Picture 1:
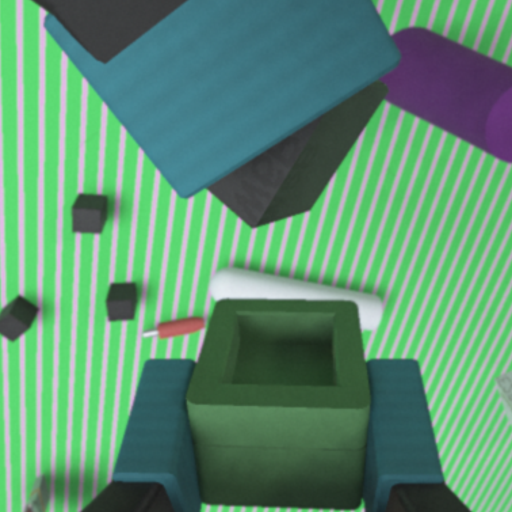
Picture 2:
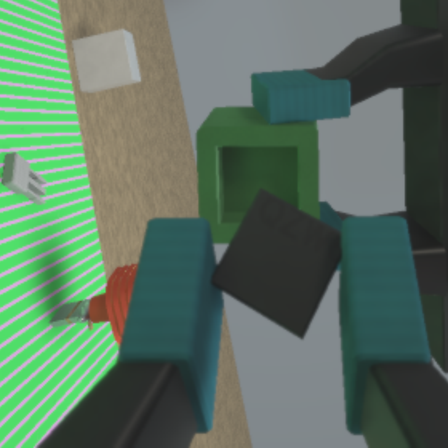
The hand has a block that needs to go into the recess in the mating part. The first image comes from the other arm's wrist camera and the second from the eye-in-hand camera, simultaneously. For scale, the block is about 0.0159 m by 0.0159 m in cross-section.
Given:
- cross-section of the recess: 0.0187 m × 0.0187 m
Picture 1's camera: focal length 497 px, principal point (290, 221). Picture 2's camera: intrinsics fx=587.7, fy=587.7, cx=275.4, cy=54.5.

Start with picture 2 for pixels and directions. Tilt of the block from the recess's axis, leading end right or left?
Right
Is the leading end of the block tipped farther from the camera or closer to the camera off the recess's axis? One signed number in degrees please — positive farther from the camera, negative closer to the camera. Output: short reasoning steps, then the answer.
Leading end at (285, 270)
20 mm back along its center line: (280, 260)
If it were straight, that would be at (281, 335)
The difference has a component of 64.3 px closer to the camera
At about 6.39 px/mm, that's 64.3 / 6.39 = 10.1 mm
Its rear end leans asin(10.1 / 20) = 30° that way, so its leading end points farther from the camera
So: +30
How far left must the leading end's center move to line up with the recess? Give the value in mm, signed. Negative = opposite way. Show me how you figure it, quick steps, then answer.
Leading end at (285, 270), recess at (258, 185)
Gap along the axis ≈ 33.0 mm
Pushed straight in, it lands at (288, 204)
Its miss has a component of 32.5 px right
Scale that way ≈ 4.23 px/mm
Offset = 32.5 / 4.23 = 7.7 mm
So: +7.7
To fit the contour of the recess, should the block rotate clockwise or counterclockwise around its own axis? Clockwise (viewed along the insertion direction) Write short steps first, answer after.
Across its leading end, its midline runs from (265, 309) to (304, 233)
Matched to the recess, that would run from (285, 315) to (285, 228)
So it's rolled about 29° clockwise
So: Counterclockwise
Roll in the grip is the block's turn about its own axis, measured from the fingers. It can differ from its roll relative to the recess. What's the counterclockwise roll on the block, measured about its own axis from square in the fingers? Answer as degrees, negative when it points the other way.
-29
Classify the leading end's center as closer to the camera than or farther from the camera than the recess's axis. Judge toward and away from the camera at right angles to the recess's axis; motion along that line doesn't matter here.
Farther
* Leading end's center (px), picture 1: (241, 186)
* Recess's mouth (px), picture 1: (282, 344)
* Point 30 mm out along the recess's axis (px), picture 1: (279, 187)
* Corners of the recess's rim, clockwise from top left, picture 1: (237, 312), (333, 314), (337, 384), (221, 381)
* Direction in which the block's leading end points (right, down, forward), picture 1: [-0.50, 0.77, 0.39]
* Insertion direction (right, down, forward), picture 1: [0.01, 0.90, 0.43]
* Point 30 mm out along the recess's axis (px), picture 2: (246, 238)
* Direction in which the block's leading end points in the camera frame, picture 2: [0.05, 0.41, 0.91]
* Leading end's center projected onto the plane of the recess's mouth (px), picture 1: (251, 372)
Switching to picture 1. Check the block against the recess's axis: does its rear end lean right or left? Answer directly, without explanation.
Right
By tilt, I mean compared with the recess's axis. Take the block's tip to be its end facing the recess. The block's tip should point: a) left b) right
b
